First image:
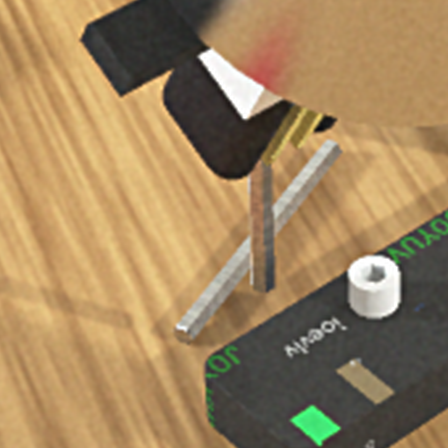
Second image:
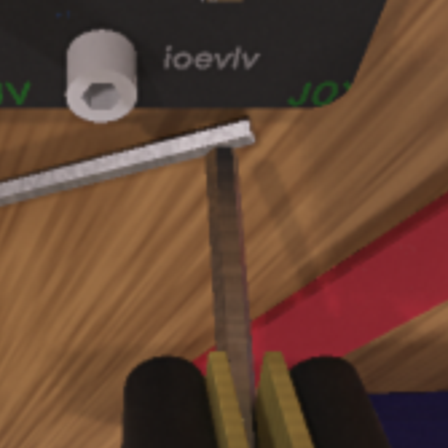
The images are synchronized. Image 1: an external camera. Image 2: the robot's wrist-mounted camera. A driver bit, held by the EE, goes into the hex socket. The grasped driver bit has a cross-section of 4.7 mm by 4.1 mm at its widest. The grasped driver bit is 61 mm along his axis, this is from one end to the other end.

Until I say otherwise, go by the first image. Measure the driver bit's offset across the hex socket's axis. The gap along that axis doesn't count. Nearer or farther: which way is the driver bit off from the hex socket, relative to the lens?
Nearer

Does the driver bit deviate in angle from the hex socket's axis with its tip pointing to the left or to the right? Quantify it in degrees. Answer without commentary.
0°

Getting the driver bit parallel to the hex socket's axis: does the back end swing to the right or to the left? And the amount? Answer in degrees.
0°

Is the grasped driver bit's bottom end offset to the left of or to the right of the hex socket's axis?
Left

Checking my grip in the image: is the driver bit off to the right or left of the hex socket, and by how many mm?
Left, 20.2 mm
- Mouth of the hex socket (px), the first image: [373, 273]
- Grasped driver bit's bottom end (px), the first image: [263, 285]
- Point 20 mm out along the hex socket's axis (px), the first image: [372, 189]
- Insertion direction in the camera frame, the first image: [0.03, 0.86, 0.51]
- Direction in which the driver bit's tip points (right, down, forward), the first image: [0.02, 0.86, 0.50]
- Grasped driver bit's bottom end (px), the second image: [221, 154]
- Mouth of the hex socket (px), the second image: [101, 96]
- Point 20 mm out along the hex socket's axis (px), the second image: [103, 226]
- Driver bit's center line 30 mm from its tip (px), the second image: [233, 342]
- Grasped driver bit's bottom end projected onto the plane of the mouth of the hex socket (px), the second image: [221, 153]
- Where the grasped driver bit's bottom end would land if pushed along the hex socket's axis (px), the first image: [263, 286]
